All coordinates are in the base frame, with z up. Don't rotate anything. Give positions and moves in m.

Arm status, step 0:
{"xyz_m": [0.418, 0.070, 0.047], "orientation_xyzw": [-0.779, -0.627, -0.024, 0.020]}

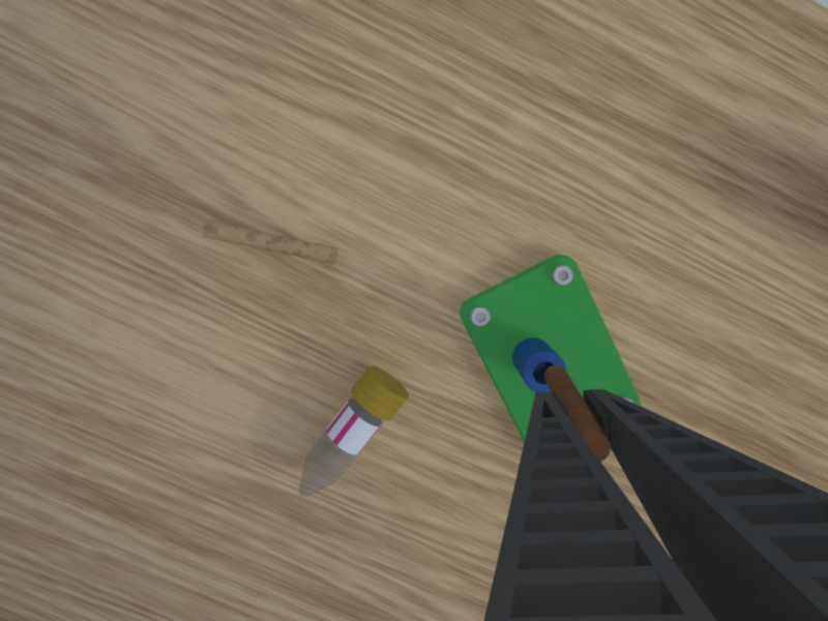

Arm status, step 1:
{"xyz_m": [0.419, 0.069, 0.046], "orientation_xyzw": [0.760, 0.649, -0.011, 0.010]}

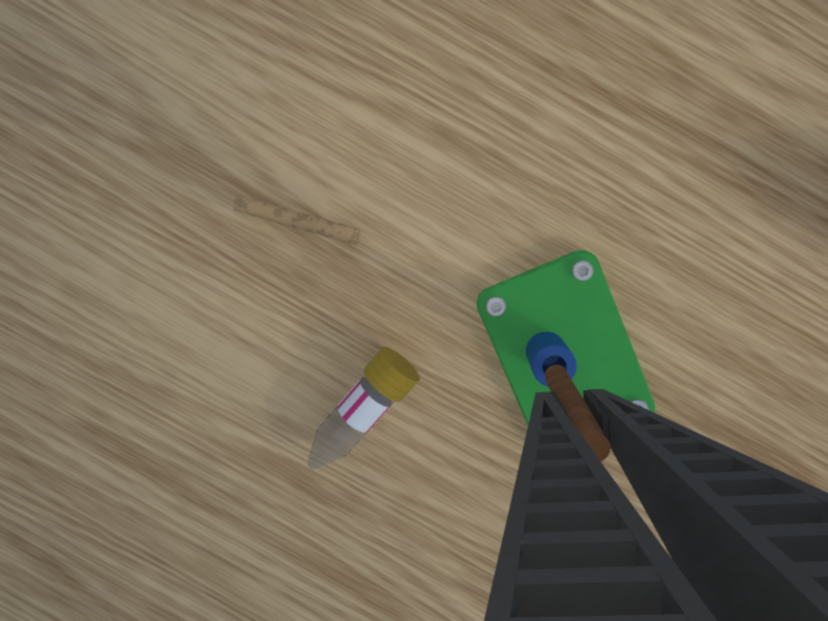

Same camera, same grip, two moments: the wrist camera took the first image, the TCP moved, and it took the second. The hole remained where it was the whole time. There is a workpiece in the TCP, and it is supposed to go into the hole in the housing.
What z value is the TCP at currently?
0.046
